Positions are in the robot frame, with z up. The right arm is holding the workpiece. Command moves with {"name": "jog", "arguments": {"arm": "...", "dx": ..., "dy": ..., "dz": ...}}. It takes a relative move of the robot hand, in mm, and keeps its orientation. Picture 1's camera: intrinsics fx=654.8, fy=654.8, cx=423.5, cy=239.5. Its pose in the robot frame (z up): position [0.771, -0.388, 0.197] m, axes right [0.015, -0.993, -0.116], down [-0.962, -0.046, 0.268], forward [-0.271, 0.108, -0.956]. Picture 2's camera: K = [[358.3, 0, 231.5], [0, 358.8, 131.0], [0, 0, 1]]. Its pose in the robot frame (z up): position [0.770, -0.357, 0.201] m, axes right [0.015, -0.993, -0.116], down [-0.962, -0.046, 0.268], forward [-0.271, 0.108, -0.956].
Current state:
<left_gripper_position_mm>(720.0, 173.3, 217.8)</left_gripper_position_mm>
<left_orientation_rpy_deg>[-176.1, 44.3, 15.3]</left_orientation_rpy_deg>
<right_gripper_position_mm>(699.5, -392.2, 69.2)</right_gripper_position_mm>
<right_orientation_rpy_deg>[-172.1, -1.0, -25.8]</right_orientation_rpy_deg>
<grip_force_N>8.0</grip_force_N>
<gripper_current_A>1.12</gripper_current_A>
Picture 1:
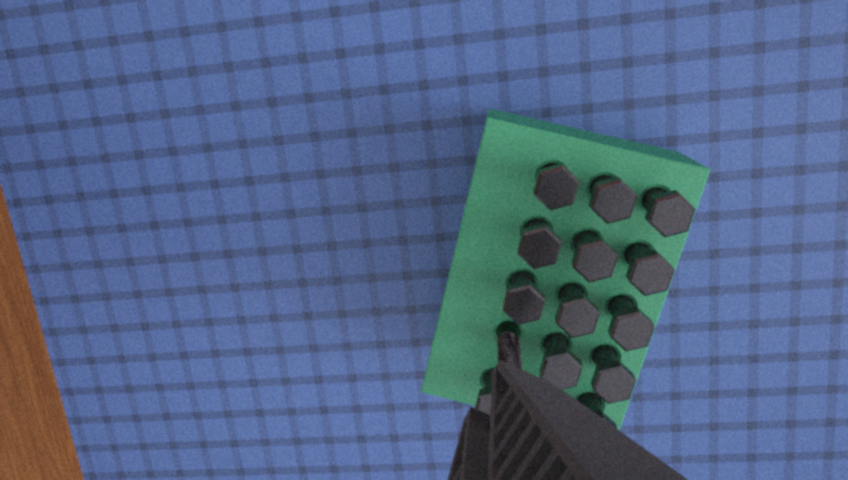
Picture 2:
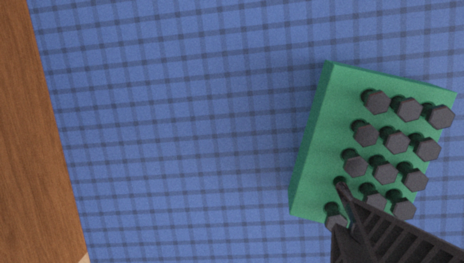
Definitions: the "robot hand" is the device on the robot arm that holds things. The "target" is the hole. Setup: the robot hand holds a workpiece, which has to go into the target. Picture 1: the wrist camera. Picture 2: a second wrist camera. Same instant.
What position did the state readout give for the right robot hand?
(699.5, -392.2, 69.2)
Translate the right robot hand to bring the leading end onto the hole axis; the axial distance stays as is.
{"name": "jog", "arguments": {"arm": "right", "dx": 0.9, "dy": 0.1, "dz": 0.0}}
